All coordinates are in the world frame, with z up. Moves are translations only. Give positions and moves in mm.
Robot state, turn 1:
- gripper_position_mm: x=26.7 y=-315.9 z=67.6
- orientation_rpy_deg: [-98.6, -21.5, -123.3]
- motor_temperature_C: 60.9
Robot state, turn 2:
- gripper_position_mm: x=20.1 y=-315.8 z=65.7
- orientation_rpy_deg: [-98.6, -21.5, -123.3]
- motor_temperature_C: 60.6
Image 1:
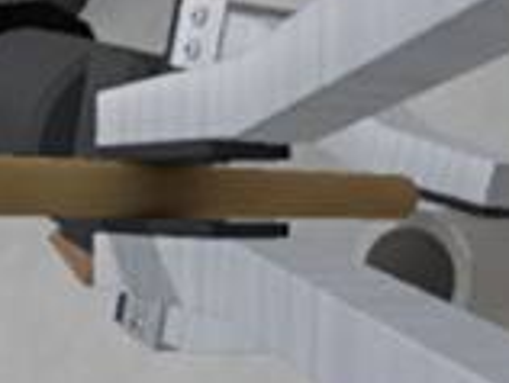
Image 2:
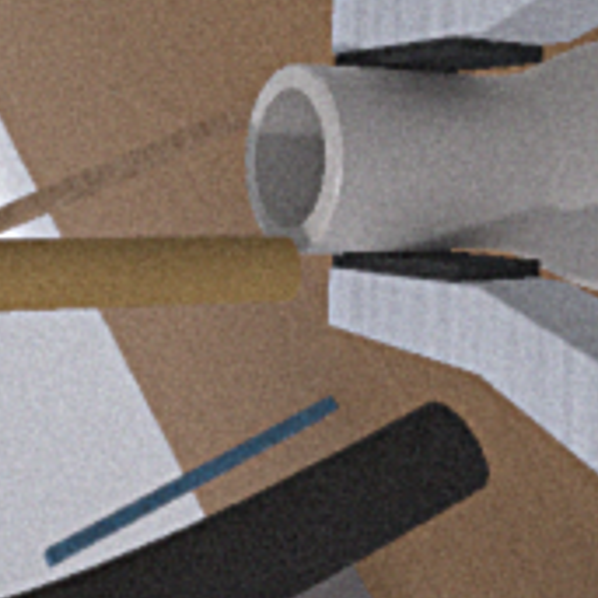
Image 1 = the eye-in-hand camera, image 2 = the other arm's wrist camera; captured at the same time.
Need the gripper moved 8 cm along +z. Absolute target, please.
x=20.1 y=-315.8 z=145.7
